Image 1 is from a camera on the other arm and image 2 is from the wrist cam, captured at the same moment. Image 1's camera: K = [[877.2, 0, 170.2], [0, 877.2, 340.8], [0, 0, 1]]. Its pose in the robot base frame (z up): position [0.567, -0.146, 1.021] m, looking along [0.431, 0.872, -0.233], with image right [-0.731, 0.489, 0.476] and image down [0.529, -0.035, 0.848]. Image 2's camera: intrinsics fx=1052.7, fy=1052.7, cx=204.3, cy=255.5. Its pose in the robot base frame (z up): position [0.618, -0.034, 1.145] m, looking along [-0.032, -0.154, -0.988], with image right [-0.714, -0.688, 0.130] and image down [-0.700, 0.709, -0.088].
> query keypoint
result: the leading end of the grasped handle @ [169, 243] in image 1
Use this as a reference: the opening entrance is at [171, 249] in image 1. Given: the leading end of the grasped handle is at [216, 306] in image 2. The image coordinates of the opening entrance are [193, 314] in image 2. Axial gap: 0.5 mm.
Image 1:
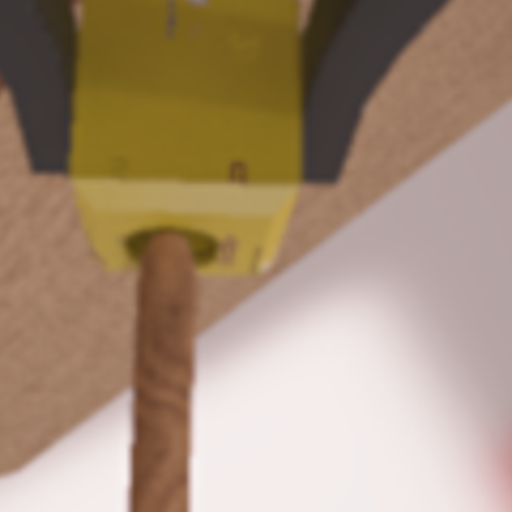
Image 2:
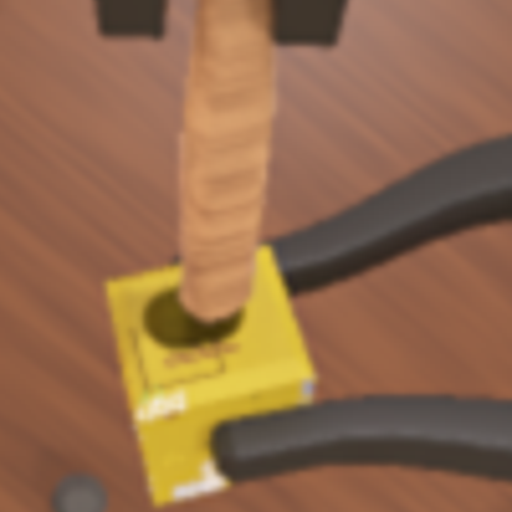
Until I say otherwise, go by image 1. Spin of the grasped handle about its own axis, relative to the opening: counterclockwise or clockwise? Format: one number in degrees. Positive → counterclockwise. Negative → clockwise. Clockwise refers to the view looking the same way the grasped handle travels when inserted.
6

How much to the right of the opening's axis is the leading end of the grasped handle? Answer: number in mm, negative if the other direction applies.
-0.2

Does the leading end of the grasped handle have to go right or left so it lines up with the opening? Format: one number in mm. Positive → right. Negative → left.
0.2

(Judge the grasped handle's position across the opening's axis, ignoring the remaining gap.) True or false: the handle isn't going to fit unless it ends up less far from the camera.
False

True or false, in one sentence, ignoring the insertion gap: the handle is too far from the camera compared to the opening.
False, it is not too far from the camera.

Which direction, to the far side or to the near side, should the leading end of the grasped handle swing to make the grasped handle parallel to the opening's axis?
near side
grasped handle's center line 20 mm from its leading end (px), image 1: [163, 408]
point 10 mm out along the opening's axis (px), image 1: [168, 328]
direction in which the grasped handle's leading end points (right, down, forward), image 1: [0.04, -0.96, 0.28]
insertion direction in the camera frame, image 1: [0.04, -0.97, 0.23]
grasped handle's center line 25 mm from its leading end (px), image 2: [222, 205]
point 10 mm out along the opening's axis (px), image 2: [191, 278]
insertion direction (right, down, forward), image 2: [0.03, 0.56, 0.82]
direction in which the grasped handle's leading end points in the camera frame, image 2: [-0.02, 0.58, 0.82]
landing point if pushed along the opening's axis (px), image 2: [216, 308]
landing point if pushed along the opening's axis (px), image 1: [170, 239]
